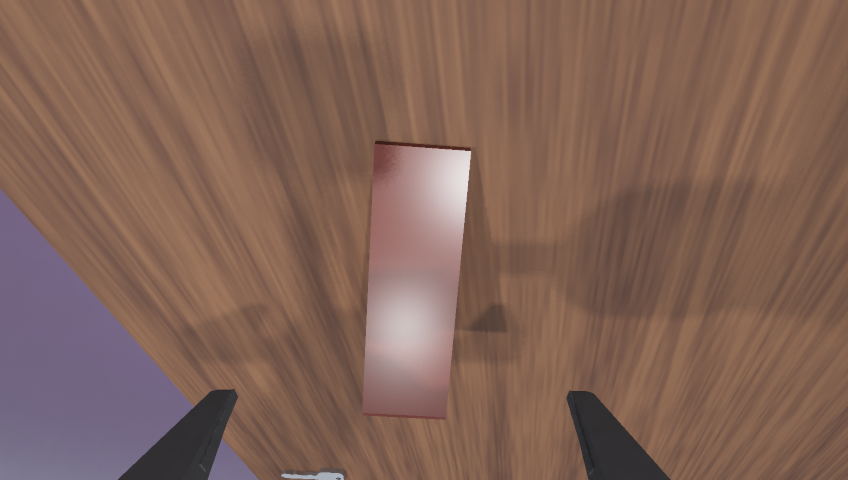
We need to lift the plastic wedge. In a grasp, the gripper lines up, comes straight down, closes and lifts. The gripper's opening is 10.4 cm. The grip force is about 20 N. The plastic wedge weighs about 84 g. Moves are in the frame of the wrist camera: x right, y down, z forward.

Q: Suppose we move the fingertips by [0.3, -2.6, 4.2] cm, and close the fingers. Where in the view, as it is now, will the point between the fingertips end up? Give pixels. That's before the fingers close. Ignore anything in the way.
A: [413, 291]

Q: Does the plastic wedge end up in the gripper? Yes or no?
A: Yes

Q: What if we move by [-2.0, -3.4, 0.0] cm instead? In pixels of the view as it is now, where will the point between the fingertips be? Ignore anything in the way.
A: [336, 284]

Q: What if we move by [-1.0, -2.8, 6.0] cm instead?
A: [387, 283]

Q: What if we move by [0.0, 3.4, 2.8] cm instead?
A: [404, 453]

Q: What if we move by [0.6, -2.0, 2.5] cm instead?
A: [419, 313]

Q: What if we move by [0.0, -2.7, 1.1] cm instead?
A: [402, 302]

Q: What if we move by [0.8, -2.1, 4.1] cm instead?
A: [424, 305]

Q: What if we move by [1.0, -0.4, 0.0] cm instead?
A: [431, 379]
